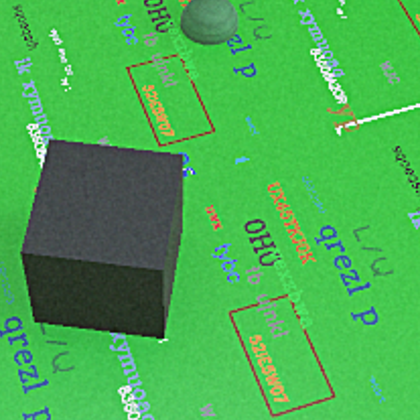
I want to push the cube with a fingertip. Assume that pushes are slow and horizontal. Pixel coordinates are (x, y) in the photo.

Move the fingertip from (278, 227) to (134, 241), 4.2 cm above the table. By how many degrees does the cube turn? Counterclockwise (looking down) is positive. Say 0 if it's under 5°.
-7
